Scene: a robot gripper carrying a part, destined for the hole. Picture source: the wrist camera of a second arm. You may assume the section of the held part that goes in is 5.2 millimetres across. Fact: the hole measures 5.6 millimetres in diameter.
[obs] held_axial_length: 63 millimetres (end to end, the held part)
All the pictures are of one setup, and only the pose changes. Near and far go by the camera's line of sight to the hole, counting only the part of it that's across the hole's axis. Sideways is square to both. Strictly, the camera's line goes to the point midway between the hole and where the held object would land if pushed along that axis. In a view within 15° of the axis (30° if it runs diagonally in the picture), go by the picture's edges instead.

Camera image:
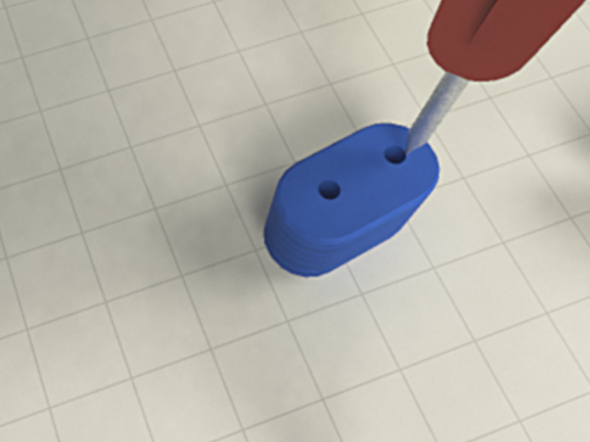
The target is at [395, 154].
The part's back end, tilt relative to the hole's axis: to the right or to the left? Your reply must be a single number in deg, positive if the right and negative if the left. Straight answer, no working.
0
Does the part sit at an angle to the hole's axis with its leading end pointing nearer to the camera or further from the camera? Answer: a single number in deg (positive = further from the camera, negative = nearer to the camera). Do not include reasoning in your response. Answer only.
0
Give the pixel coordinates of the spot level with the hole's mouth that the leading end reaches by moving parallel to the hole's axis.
[404, 156]

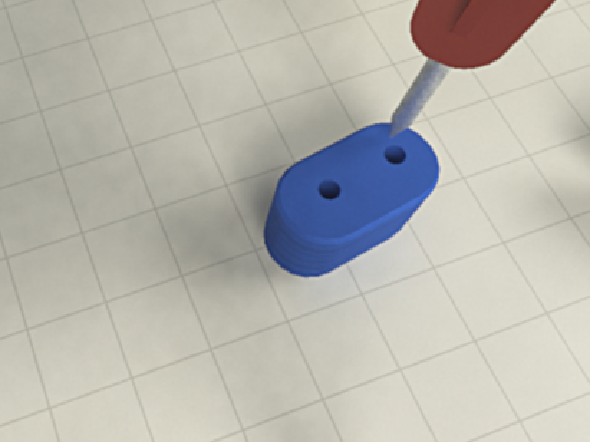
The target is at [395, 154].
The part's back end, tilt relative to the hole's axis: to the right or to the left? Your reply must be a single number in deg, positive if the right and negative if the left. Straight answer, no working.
2
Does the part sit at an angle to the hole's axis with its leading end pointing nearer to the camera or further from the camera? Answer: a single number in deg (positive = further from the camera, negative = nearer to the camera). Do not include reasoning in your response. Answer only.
1
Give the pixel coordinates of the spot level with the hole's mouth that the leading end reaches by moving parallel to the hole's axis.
[388, 139]

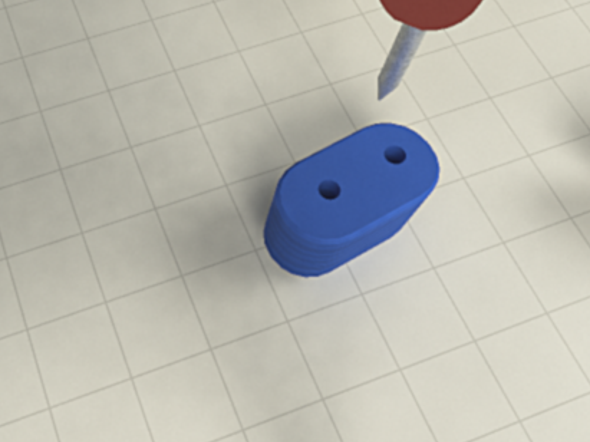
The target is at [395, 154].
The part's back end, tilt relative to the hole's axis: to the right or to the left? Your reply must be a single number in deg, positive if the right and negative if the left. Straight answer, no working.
0
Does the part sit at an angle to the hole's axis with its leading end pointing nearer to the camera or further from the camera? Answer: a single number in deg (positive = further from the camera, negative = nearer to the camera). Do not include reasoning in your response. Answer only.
6
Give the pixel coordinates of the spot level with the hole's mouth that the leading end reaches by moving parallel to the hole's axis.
[368, 122]

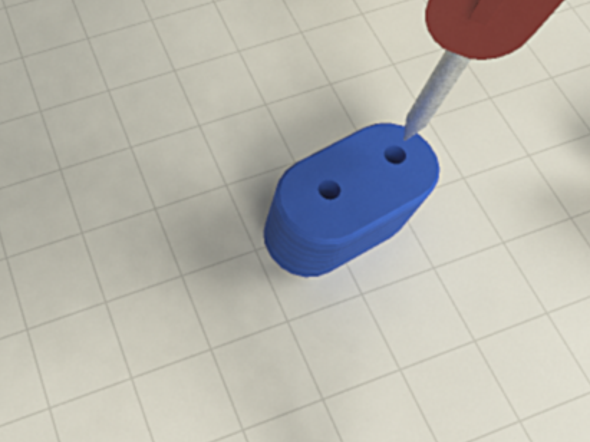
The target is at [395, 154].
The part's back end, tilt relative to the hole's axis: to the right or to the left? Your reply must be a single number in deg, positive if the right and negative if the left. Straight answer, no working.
0
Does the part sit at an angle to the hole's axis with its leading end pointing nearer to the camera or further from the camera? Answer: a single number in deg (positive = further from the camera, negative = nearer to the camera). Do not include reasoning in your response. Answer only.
0
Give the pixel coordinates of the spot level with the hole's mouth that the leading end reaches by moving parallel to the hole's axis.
[395, 154]

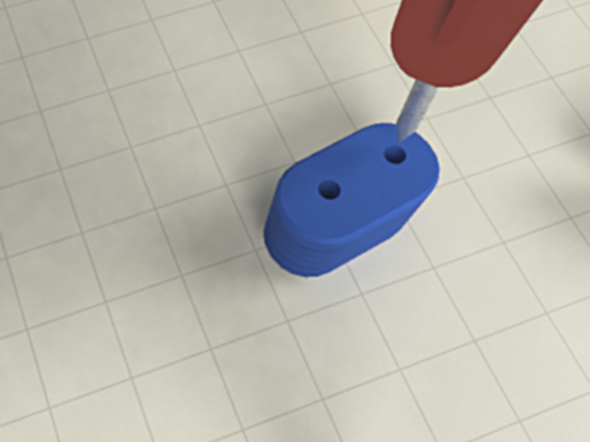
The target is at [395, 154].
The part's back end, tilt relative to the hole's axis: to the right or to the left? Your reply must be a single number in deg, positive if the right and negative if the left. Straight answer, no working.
-3
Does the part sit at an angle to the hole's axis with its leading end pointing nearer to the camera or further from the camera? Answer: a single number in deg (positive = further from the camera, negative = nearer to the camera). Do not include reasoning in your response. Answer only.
7
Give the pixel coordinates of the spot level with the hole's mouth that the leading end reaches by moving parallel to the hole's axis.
[393, 150]

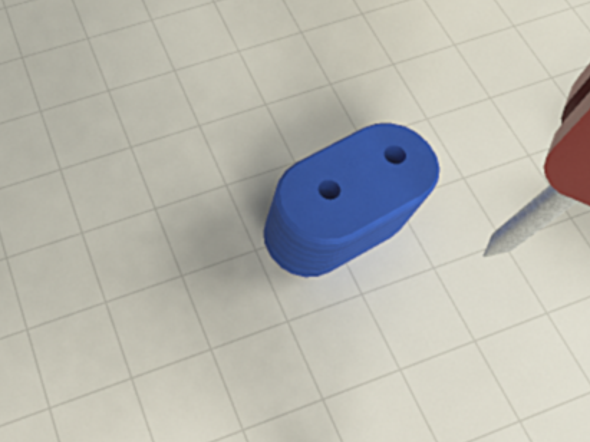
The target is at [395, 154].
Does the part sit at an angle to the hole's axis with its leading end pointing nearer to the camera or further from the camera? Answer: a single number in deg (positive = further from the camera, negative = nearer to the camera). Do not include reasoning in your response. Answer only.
-1
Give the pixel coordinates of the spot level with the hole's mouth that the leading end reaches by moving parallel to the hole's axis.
[464, 271]

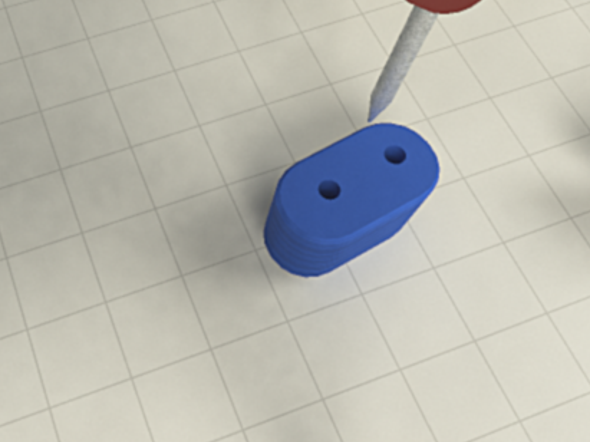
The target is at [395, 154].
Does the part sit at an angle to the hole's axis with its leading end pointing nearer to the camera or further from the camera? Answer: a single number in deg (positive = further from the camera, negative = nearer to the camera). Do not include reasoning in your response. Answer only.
-11
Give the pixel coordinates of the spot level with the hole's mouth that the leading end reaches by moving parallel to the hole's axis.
[360, 139]

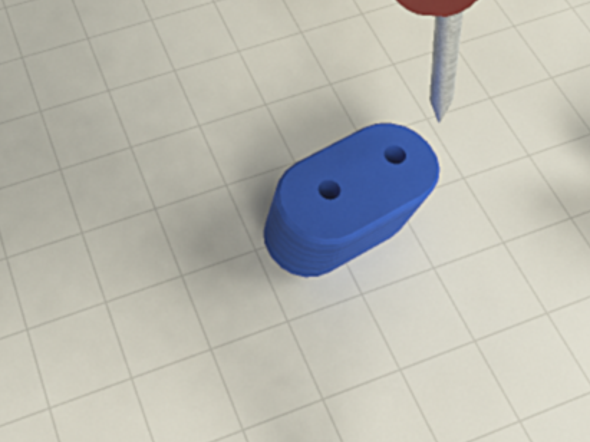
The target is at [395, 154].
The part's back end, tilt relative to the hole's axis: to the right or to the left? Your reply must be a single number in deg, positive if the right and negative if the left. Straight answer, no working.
-20
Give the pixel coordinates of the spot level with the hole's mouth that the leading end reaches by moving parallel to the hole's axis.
[425, 141]
